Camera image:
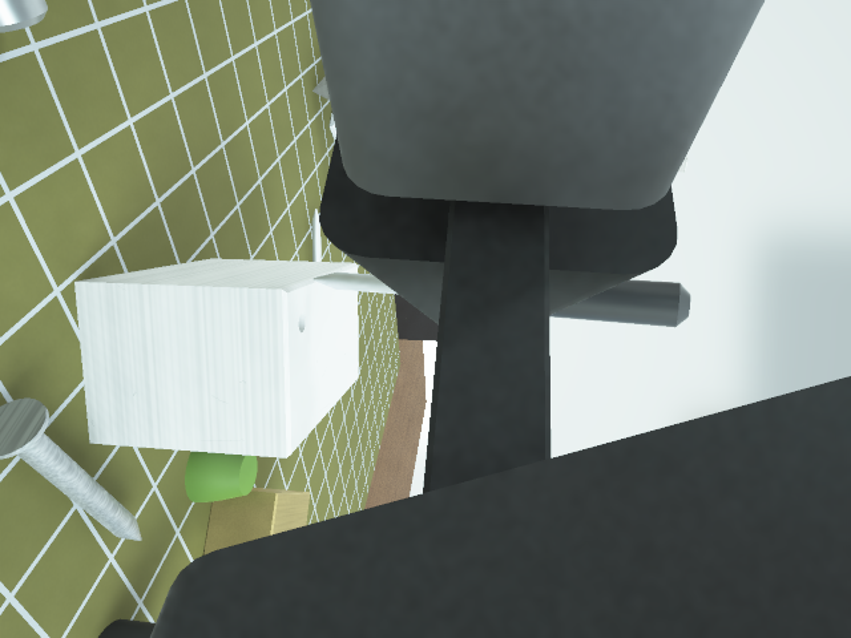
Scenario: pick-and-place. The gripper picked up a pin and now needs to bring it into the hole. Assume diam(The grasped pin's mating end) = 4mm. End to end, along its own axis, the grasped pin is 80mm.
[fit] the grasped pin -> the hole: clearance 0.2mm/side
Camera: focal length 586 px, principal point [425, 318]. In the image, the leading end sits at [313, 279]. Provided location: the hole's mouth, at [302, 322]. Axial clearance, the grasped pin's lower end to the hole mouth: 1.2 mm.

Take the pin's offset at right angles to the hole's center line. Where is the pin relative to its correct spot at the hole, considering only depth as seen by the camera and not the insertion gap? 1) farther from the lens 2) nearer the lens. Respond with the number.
1

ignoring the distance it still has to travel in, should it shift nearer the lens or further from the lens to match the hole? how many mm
nearer the lens, 3.5 mm

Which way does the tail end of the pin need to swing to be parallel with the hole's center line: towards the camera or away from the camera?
Away

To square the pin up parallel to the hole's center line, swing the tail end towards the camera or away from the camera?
Away

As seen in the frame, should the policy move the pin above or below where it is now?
Below
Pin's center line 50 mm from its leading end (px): [529, 294]
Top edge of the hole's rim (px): [302, 313]
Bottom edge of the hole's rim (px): [301, 332]
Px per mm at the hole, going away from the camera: 1.5
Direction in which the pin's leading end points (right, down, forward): [-0.94, -0.09, 0.34]
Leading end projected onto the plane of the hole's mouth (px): [308, 278]
